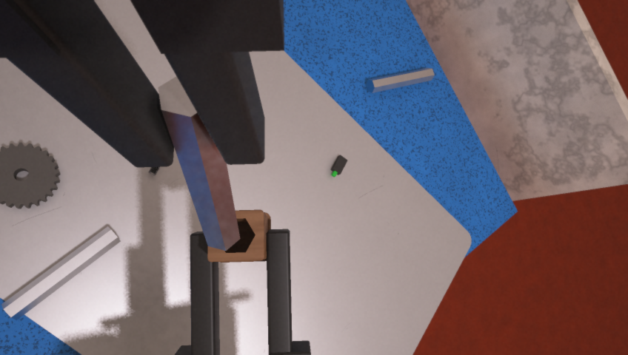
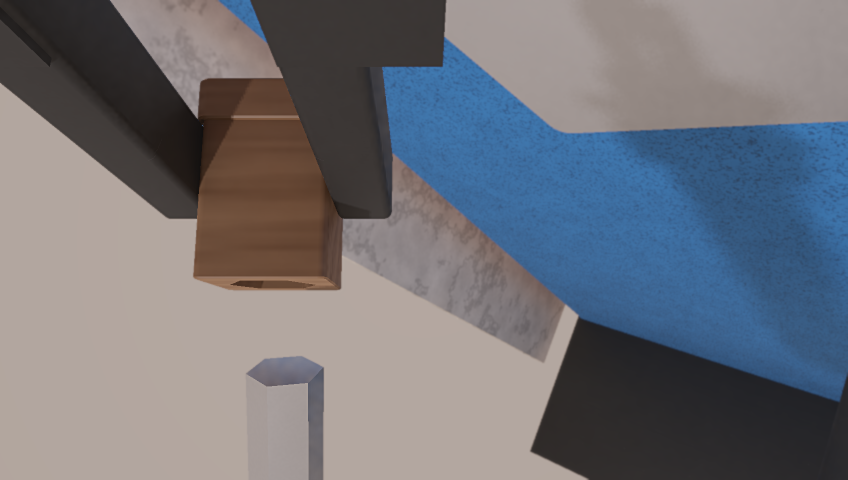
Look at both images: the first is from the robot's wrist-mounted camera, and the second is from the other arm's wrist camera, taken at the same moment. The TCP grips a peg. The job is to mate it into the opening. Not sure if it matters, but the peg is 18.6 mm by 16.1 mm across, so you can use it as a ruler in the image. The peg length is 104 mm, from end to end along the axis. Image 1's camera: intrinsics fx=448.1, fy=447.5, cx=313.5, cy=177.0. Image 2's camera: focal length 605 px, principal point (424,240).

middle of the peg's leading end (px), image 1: (222,234)
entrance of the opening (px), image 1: (235,235)
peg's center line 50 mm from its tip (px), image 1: (209,183)
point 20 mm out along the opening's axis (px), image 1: (230,234)
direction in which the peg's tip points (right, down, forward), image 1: [-0.06, 0.53, 0.85]
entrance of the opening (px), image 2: (273,284)
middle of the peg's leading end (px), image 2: (285,370)
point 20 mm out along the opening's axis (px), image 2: (269,366)
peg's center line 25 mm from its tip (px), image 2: (286,462)
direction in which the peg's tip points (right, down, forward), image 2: [0.04, -0.98, -0.21]
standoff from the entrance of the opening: 20.9 mm
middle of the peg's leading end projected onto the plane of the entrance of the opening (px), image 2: (288,284)
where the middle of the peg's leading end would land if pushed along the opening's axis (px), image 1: (228,235)
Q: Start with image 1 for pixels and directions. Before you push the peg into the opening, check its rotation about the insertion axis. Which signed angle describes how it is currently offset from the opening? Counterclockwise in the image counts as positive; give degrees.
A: -17°
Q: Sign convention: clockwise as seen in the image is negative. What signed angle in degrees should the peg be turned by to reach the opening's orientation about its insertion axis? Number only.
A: 17
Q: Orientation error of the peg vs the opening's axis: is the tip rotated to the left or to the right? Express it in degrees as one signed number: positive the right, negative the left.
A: -1
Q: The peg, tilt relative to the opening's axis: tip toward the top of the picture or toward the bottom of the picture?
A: down
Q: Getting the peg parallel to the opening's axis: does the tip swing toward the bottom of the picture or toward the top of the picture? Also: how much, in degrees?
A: up, 23 degrees
